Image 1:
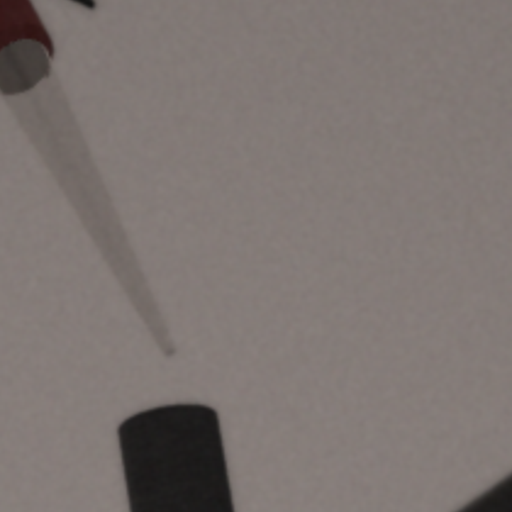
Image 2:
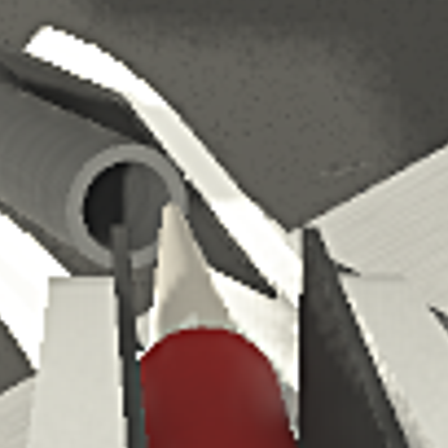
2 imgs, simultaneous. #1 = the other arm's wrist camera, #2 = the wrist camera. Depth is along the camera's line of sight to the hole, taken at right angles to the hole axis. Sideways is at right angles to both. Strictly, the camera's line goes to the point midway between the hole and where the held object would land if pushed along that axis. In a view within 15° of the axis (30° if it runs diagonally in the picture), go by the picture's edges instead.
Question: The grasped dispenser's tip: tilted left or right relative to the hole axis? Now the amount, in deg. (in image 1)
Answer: right, 16°
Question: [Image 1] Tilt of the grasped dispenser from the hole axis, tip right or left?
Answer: right
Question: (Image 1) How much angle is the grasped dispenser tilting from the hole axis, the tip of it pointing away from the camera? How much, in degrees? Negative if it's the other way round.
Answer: -9
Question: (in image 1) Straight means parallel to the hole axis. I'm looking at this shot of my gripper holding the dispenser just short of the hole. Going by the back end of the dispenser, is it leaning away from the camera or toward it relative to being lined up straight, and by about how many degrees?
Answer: Away from the camera, 9°
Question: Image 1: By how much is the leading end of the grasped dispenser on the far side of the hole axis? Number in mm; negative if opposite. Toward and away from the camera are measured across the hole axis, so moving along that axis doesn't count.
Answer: -0.2
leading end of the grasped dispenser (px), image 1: x=170, y=352
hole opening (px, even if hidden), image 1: x=167, y=423
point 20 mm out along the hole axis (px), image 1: x=135, y=231
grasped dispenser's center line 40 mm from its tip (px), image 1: x=16, y=60
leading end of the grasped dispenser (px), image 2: x=172, y=212
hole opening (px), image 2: x=127, y=207
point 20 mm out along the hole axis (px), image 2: x=222, y=258
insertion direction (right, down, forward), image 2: [-0.29, -0.17, 0.94]
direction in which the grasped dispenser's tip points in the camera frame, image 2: [0.01, -0.26, 0.97]
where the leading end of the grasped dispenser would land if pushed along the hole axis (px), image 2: x=141, y=196
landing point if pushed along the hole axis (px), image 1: x=181, y=420
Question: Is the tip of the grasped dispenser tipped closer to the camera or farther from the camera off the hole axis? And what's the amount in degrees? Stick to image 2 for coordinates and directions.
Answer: farther, 14°
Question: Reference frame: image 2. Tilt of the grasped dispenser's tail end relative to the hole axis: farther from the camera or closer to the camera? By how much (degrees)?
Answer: closer, 14°
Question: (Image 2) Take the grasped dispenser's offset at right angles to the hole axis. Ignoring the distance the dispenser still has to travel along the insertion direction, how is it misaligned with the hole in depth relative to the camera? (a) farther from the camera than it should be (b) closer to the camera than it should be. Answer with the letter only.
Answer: a
